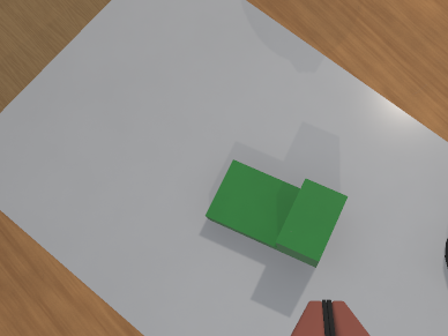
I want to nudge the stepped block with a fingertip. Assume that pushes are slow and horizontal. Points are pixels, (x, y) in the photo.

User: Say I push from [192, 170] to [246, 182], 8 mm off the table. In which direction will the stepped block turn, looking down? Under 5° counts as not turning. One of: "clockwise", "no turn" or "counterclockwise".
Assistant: clockwise
